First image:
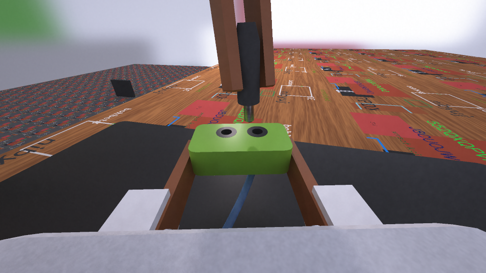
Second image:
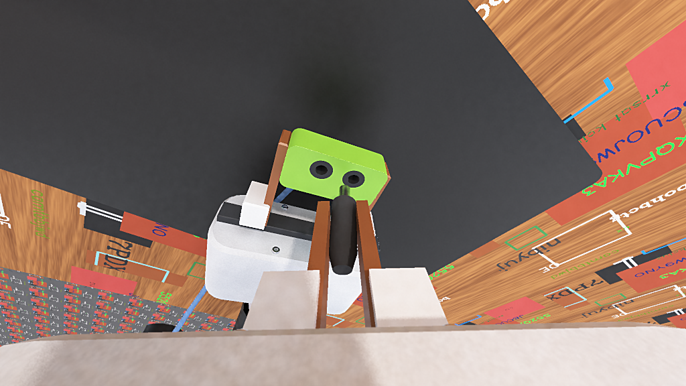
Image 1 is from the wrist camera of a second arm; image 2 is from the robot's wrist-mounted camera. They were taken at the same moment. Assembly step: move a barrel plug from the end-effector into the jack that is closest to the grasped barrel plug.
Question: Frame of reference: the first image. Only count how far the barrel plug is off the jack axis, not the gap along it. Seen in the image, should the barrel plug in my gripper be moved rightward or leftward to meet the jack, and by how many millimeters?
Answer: Rightward, 5 mm
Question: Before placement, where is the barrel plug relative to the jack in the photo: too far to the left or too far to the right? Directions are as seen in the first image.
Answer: It's too far to the left.
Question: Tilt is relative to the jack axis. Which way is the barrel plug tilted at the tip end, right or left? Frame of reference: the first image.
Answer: Right
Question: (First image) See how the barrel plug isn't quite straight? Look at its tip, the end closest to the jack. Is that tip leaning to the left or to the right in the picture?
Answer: Right
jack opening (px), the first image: (257, 131)
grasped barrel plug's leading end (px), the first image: (249, 120)
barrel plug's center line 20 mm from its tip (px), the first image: (248, 83)
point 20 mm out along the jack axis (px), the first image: (258, 97)
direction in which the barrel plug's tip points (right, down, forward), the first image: [0.05, 0.84, 0.54]
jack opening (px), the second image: (353, 179)
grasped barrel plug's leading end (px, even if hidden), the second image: (344, 187)
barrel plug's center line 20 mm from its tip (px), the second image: (343, 218)
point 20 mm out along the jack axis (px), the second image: (355, 207)
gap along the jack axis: 7 mm
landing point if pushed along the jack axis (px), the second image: (344, 178)
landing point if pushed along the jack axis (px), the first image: (249, 132)
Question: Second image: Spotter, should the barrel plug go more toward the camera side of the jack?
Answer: No
